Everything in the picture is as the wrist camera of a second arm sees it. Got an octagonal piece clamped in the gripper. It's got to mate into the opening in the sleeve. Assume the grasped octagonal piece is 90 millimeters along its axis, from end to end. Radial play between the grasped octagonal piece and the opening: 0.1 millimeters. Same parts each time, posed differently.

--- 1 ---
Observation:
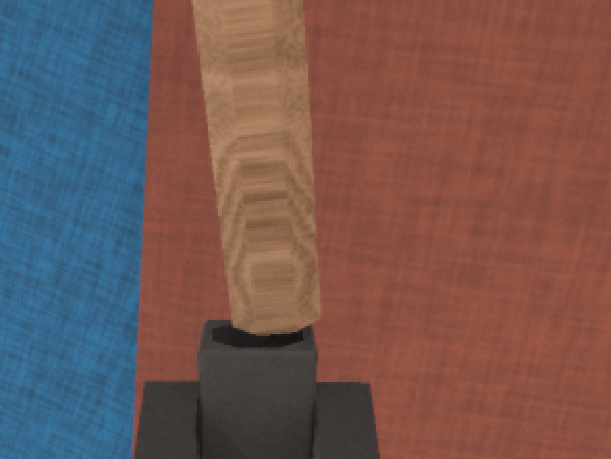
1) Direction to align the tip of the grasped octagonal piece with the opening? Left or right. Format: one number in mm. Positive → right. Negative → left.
-2

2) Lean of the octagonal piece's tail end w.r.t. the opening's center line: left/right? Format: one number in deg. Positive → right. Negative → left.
-6

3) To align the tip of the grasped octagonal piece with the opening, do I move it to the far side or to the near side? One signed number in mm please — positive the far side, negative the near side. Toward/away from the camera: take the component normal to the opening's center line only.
-5
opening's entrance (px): (257, 334)
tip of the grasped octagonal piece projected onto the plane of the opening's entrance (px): (275, 325)
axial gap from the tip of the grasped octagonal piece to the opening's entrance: 2 mm

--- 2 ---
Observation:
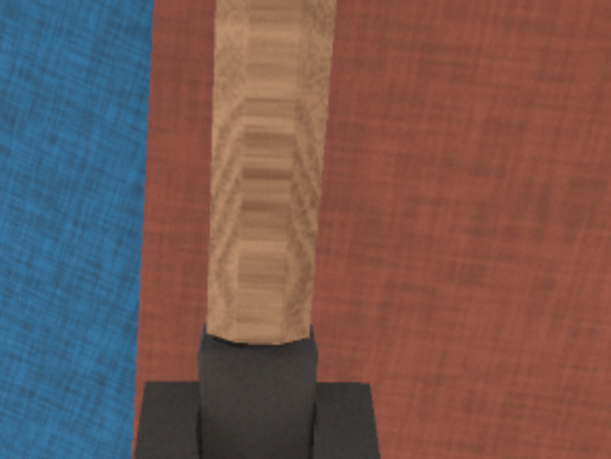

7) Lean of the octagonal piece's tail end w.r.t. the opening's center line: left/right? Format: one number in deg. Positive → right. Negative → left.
2

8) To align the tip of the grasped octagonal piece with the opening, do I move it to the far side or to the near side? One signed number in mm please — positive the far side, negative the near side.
12
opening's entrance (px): (257, 334)
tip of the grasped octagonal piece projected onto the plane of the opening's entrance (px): (257, 360)
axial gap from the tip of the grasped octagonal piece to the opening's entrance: 4 mm

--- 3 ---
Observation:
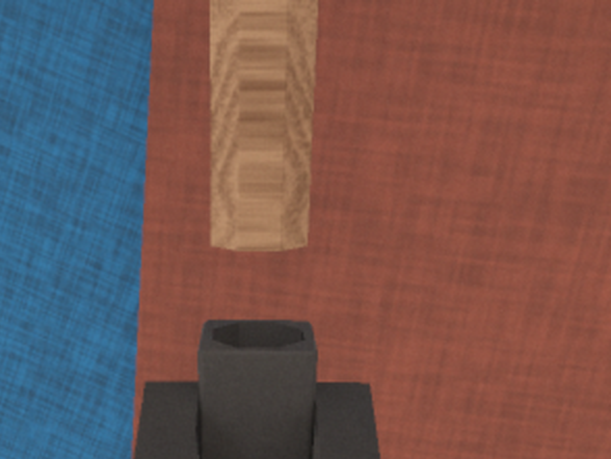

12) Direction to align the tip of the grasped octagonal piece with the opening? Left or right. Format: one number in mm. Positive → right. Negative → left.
0

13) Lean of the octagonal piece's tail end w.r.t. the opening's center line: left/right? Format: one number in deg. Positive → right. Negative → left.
0

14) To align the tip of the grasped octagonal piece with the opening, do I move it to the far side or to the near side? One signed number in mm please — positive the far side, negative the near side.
0
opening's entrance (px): (257, 334)
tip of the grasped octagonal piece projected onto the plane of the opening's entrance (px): (257, 334)
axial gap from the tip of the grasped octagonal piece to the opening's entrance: 12 mm

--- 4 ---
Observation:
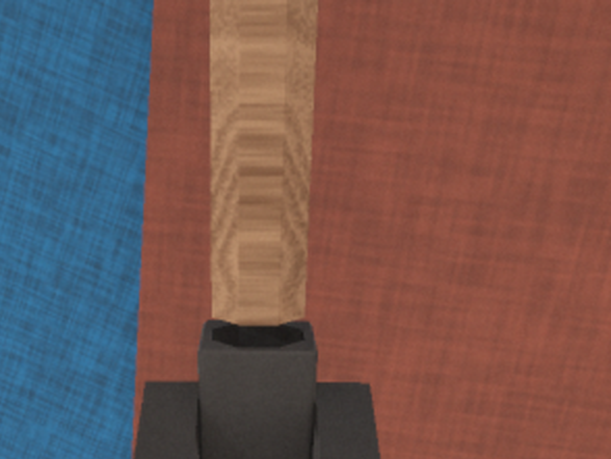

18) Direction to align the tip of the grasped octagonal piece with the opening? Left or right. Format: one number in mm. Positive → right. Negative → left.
0

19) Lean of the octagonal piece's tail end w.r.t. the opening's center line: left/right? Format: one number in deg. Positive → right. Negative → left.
0

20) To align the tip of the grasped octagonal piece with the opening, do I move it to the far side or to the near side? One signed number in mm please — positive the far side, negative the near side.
0
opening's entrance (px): (257, 334)
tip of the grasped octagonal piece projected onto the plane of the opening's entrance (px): (257, 334)
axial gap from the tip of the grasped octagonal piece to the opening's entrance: 3 mm

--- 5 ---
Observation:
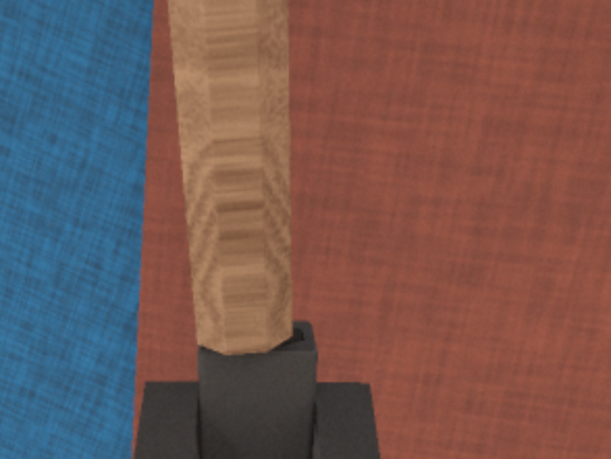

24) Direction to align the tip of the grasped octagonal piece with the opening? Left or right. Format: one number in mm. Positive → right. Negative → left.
2

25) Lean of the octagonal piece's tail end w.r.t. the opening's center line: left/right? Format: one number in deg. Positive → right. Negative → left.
-3

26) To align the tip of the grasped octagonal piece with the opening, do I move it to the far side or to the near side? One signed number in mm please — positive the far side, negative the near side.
4
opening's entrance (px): (257, 334)
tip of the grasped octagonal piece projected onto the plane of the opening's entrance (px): (243, 343)
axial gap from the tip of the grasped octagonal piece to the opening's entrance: 2 mm

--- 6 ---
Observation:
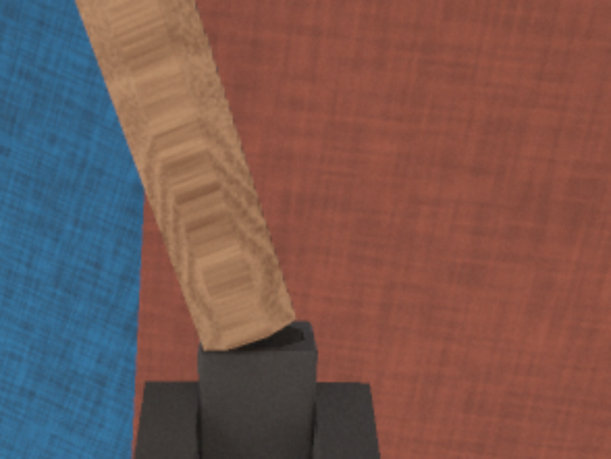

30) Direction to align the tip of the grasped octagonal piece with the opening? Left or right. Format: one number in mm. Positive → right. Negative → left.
1

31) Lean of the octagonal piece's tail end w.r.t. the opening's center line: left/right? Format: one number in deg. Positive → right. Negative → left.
-19

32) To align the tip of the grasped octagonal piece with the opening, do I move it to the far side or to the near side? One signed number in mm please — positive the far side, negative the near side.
6
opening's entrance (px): (257, 334)
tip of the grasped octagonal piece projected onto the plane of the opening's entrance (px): (249, 346)
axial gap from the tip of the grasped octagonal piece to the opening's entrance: 2 mm
